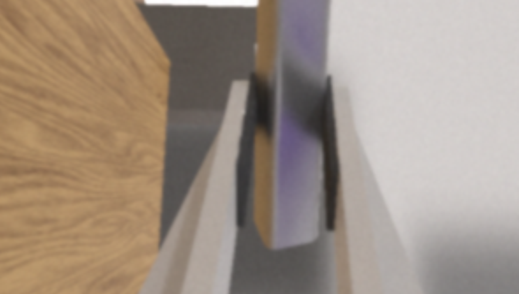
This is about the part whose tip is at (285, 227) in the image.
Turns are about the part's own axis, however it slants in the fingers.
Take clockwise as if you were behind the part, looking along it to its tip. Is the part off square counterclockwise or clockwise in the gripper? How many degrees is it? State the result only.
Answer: Counterclockwise, 20°
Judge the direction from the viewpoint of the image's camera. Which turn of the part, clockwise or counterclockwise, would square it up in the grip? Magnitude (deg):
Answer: Clockwise, 20°
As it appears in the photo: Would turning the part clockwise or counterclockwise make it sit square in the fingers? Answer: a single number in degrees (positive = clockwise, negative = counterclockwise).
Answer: 20
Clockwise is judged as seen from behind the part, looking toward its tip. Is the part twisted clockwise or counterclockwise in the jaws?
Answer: Counterclockwise
